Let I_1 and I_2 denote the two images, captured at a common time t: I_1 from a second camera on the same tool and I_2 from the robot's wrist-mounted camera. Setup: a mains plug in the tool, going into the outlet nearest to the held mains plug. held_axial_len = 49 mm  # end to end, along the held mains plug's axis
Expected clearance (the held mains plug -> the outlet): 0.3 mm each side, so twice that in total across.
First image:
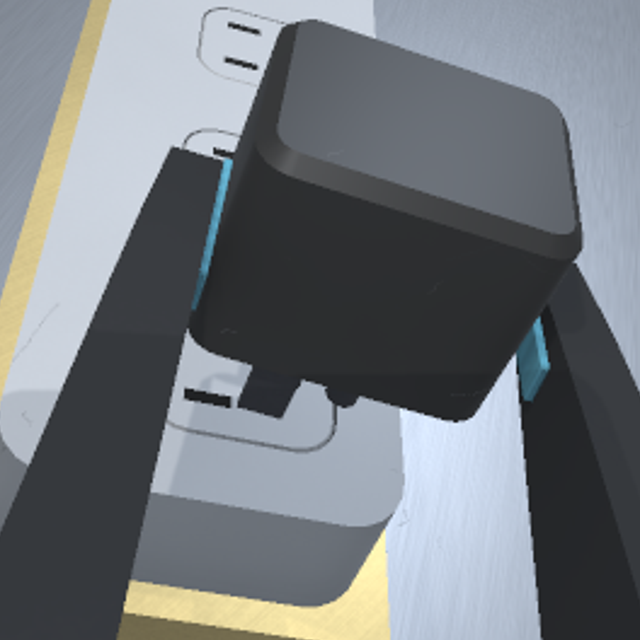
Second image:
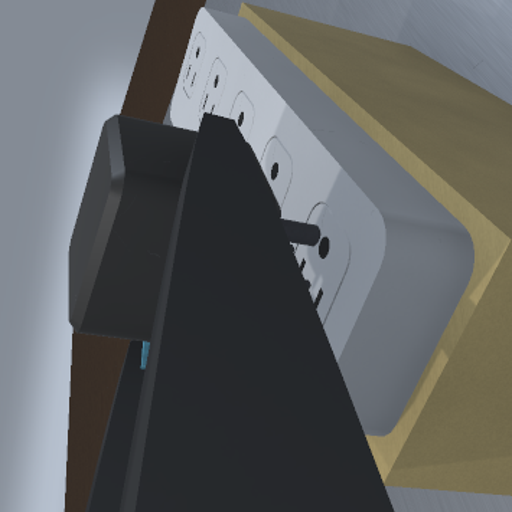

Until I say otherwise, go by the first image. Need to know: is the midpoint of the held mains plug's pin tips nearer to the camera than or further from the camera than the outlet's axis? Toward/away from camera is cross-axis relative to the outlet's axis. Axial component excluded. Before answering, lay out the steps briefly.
The first image: tip at (300, 384), outlet at (245, 370)
The second image: tip at (306, 257), outlet at (315, 268)
Let g be the gap along the axis, d the offset away from the first image's camera, and s the offset to the right in the first image
s ≈ 8.0 mm
In the first image it looks 1.1 mm out along the axis: 0.67 g + 0.74 d - 0.03 s = 1.1
In the second image it looks -2.1 mm across the axis (down is positive): -0.72 d - 0.7 s = -2.1
Solving: g = 7.4 mm, d = -4.9 mm
So: Nearer
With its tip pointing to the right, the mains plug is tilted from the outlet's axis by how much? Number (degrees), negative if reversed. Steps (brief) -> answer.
Tip at (300, 384)
30 mm back along its center line: (373, 236)
If it were straight, that would be at (371, 234)
The difference has a component of 3.2 px to the right
At about 8.01 px/mm, that's 3.2 / 8.01 = 0.4 mm
Its back end leans asin(0.4 / 30) = 1° that way, so its tip points to the left
So: -1
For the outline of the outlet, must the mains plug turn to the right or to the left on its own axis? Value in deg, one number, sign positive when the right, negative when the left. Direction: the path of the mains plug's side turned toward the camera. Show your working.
Across its tip, its midline runs from (244, 368) to (355, 400)
Matched to the outlet, that would run from (243, 372) to (355, 396)
So it's rolled about 5° to the left
So: 5
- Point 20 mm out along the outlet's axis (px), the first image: (284, 277)
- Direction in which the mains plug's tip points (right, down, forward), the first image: [-0.34, 0.75, 0.57]
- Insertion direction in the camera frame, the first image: [-0.33, 0.76, 0.56]
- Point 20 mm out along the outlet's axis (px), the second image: (236, 255)
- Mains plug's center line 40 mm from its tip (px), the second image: (132, 227)
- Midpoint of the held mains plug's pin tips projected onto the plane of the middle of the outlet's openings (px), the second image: (335, 262)
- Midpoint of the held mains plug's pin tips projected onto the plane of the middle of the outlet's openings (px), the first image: (285, 415)
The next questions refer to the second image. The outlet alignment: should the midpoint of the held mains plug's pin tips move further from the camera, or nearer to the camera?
Further
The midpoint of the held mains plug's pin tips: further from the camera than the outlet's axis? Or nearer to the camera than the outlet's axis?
Nearer
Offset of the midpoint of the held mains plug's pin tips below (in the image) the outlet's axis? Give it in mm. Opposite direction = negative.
-2.2
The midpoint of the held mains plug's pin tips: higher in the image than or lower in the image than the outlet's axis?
Higher
